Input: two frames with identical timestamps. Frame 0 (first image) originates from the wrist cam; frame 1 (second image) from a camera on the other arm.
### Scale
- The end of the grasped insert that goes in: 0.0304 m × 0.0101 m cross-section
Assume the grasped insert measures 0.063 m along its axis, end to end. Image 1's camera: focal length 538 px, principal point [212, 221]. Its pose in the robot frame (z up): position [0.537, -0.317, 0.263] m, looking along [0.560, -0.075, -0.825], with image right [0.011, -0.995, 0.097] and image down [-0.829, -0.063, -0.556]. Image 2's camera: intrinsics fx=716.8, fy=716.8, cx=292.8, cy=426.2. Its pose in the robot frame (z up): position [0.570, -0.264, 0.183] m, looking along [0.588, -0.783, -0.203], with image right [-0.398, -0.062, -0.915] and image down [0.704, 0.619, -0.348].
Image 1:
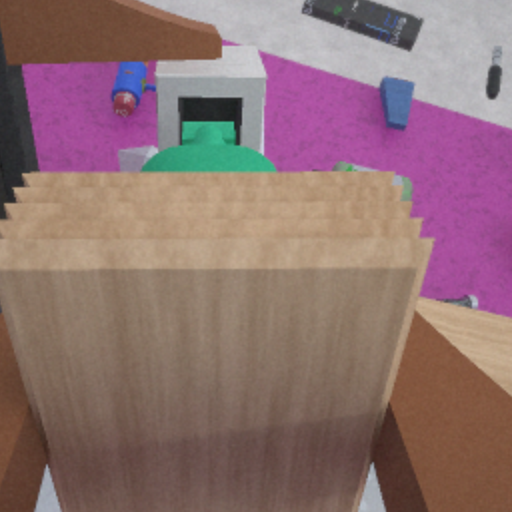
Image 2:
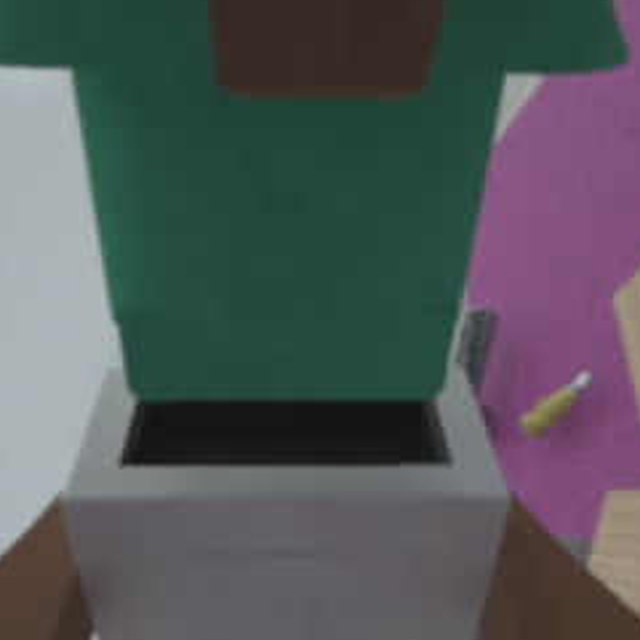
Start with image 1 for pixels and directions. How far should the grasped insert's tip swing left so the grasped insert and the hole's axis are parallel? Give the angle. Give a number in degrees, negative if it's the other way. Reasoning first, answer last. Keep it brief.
Tip at [208, 183]
50 mm back along its center line: [209, 357]
If it were straight, that would be at [217, 354]
The difference has a component of 7.9 px left
At about 7.09 px/mm, that's 7.9 / 7.09 = 1.1 mm
Its back end leans asin(1.1 / 50) = 1° that way, so its tip points right
=> 1
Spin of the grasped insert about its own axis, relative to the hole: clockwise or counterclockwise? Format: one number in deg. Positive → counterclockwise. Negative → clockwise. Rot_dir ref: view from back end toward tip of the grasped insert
1
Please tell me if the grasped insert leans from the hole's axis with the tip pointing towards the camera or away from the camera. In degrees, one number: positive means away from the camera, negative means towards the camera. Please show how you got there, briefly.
If it were straight, the grasped insert would be seen about 29° from end-on
It's seen about 30° from end-on
Its back end leans 30 - 29 = 1° away from the camera, so its tip points towards the camera
=> -1
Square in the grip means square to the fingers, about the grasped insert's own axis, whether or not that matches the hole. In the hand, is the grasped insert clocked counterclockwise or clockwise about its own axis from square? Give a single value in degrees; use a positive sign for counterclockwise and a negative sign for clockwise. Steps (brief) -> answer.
Across its tip, its midline runs from [186, 183] to [230, 183]
Square in the fingers, that would run from [186, 183] to [230, 183]
So it's rolled about 0°
=> 0
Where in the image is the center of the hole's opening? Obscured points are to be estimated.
[209, 168]
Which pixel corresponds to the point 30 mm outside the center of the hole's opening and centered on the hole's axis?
[213, 243]
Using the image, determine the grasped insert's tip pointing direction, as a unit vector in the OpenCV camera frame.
[-0.01, -0.55, 0.83]
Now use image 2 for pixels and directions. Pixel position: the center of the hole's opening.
[285, 424]
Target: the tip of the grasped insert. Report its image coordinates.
[285, 371]
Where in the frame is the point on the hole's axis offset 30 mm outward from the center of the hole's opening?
[284, 140]
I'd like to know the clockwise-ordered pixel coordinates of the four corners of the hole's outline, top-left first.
[146, 393], [424, 392], [442, 459], [129, 460]
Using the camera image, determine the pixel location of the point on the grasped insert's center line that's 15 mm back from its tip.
[288, 234]
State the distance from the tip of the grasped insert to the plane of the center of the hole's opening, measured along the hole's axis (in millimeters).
7.1
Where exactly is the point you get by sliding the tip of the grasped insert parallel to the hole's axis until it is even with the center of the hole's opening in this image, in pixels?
[286, 426]
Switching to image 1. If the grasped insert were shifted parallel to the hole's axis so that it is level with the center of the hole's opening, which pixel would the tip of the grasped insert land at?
[208, 168]
